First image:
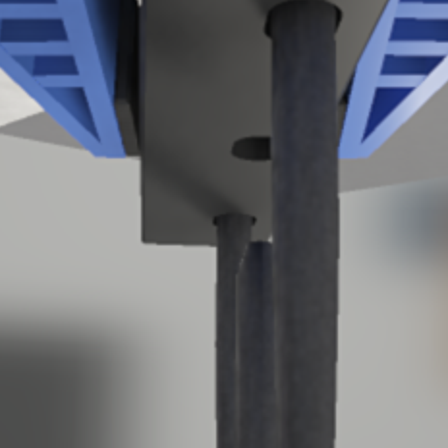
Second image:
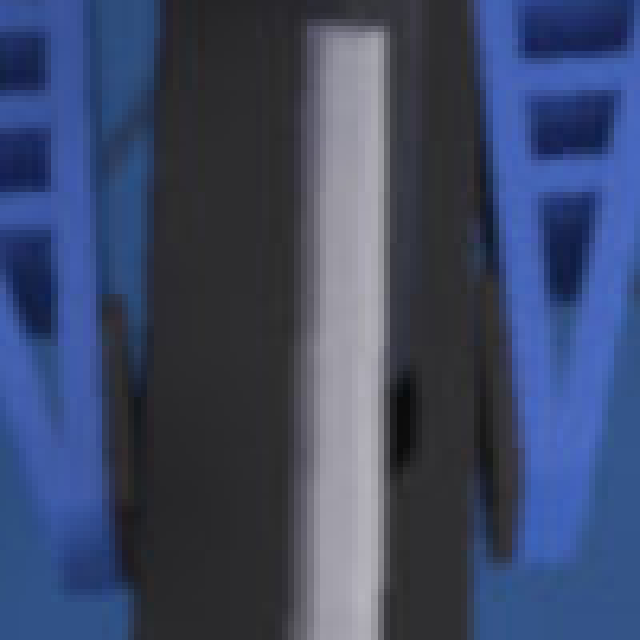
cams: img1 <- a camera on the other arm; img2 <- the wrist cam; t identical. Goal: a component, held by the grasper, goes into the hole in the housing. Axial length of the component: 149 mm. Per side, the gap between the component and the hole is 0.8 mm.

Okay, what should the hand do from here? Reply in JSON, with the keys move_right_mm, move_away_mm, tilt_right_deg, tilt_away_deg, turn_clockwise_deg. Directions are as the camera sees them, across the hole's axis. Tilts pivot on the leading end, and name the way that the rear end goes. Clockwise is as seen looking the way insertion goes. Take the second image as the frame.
{"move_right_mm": 0.0, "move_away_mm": -0.5, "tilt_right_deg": 0, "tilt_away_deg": 0, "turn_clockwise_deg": 0}
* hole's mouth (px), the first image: (259, 149)
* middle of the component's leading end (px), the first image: (259, 245)
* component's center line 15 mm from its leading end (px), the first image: (258, 368)
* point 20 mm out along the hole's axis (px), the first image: (258, 306)
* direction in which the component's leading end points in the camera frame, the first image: [0.01, -0.93, 0.36]
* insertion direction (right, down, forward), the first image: [0.01, -0.93, 0.36]
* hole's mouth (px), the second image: (365, 414)
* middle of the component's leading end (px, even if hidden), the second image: (365, 348)
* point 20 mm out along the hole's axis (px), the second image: (364, 318)
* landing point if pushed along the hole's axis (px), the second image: (365, 407)
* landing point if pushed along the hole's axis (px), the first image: (260, 147)

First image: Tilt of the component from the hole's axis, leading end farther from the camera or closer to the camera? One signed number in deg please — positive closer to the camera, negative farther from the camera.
0
